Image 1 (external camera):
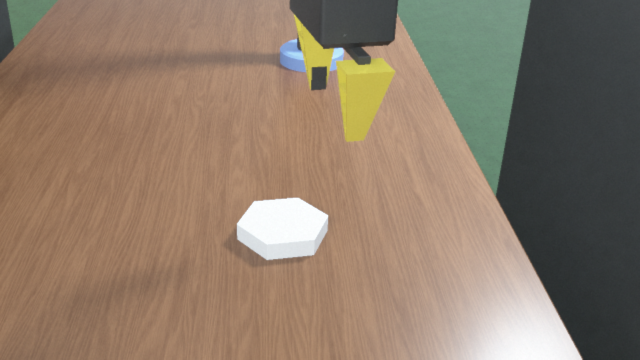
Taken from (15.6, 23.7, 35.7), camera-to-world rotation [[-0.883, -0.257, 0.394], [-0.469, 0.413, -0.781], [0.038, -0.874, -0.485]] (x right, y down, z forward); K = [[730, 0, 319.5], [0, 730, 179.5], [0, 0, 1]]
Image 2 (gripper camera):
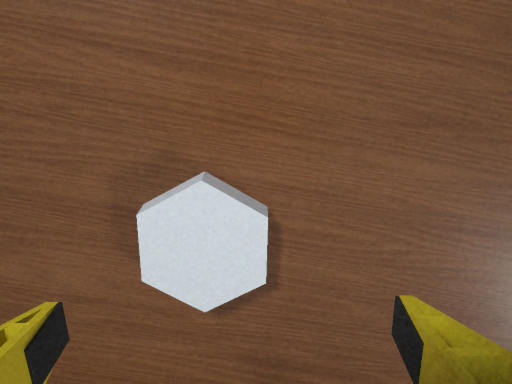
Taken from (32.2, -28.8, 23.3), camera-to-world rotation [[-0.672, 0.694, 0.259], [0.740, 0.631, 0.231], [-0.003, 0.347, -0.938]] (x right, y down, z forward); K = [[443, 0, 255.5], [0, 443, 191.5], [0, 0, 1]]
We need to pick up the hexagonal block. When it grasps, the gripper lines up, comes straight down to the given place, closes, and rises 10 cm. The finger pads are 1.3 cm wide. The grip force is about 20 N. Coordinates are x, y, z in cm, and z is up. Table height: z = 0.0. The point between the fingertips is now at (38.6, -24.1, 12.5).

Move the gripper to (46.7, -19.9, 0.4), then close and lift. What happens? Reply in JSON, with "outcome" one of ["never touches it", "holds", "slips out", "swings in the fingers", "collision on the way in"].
{"outcome": "never touches it"}

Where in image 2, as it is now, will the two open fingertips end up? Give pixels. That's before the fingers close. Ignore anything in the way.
(129, 319) and (283, 316)

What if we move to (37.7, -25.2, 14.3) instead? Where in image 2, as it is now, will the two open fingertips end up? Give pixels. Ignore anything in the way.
(20, 316) and (413, 309)

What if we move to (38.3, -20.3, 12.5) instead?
(175, 383) and (484, 378)

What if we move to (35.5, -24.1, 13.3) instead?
(122, 264) and (494, 257)

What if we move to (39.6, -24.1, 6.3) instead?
(112, 245) and (334, 240)

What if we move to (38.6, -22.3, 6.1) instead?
(160, 254) and (379, 249)

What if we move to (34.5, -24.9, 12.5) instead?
(129, 205) and (493, 198)
